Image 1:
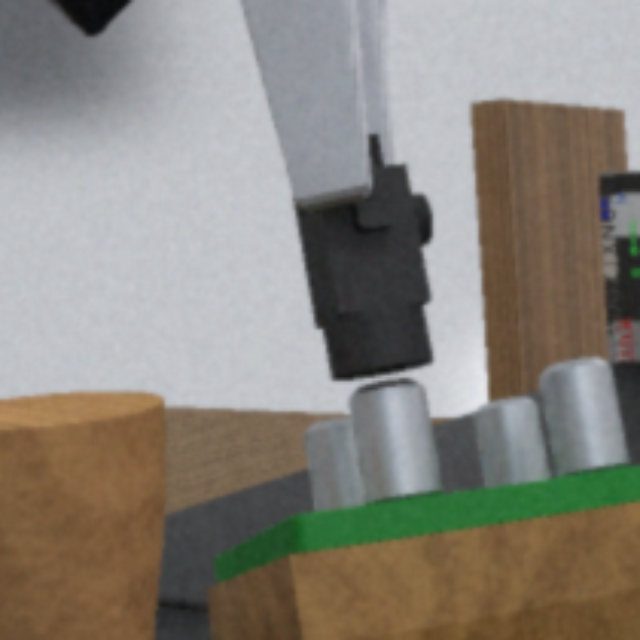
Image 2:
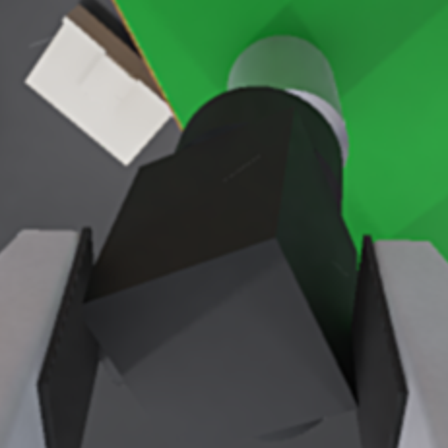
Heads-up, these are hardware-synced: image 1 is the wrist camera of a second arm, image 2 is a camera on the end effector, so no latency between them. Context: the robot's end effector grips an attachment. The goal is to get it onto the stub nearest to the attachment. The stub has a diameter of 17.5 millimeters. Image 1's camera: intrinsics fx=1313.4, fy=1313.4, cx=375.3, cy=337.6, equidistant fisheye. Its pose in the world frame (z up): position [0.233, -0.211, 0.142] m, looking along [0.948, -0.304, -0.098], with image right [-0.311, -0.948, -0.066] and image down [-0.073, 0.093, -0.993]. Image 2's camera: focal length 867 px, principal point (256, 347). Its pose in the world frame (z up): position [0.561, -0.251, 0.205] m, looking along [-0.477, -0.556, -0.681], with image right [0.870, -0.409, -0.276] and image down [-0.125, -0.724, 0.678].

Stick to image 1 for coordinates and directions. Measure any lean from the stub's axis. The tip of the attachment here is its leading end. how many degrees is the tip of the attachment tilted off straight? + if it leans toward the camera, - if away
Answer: -6°

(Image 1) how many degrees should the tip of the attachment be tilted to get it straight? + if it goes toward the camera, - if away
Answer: +6°
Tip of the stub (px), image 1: (385, 385)

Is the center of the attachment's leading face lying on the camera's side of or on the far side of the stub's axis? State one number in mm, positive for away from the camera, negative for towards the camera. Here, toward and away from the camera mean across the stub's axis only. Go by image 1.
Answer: -4.0

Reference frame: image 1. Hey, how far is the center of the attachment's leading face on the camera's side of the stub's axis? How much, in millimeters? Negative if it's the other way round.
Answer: 4.0
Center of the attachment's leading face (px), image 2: (259, 166)
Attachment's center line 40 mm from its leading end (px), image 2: (225, 335)
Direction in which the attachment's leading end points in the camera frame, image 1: [0.18, 0.98, -0.10]
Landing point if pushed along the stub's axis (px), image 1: (384, 382)
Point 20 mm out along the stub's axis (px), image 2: (294, 225)
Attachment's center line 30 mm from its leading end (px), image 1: (359, 240)
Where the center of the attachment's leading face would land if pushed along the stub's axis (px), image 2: (259, 158)
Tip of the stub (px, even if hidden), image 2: (287, 155)
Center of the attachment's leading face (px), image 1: (383, 371)
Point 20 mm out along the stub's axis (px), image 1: (370, 300)

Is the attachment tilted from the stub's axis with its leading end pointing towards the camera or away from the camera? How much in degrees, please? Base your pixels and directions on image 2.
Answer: Away, 1°
